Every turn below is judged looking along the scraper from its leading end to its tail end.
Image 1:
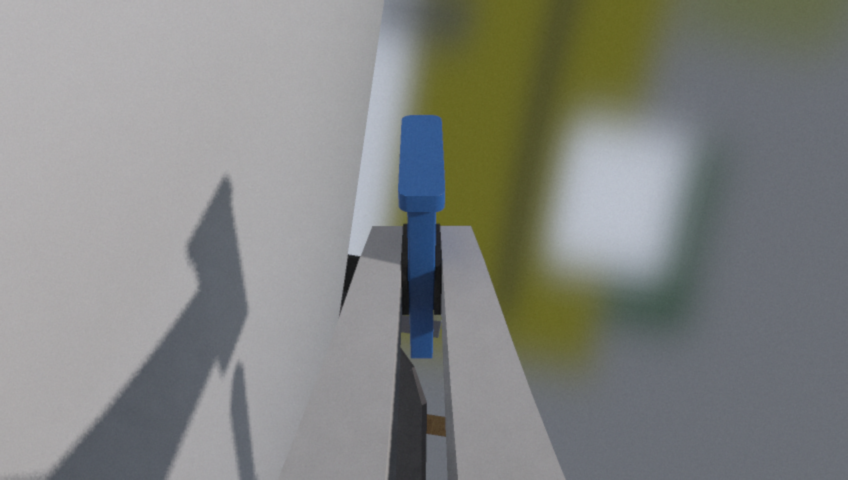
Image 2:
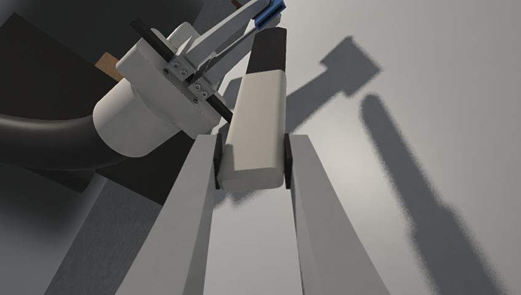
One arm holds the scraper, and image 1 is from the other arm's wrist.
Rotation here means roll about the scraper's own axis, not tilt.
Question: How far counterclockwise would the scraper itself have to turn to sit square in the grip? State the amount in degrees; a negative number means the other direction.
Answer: 11
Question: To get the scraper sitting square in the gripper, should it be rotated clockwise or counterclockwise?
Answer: Counterclockwise
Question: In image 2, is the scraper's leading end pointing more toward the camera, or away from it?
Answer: Away
